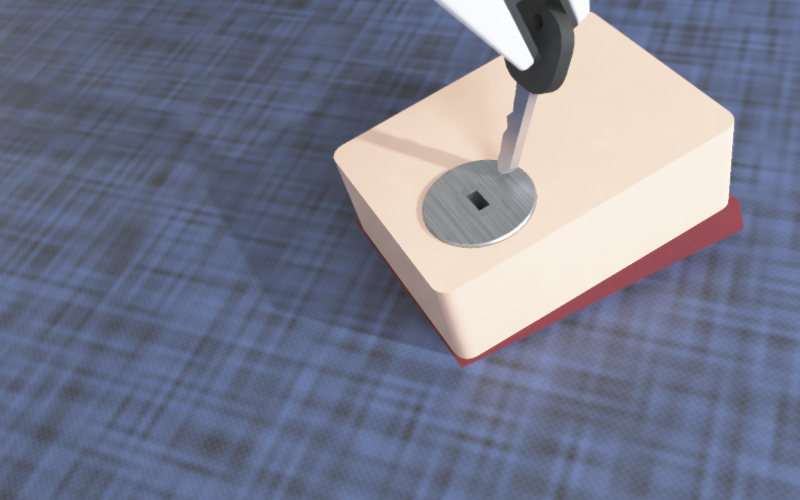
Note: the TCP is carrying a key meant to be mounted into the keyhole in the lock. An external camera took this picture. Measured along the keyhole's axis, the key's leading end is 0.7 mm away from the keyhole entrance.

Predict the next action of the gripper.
Swing the key's rear end 23° left and 11° closer to the camera, pivoting on its tip. Shift the key 8.3 mm left and 7.2 mm closer to the camera. Then push it straight in.
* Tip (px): [504, 171]
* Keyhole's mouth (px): [478, 200]
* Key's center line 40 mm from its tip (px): [542, 29]
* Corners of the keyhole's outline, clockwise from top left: [466, 196], [476, 190], [490, 204], [479, 210]
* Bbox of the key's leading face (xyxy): [498, 168, 510, 174]
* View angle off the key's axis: 59°
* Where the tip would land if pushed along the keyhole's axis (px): [504, 173]
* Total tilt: 25°
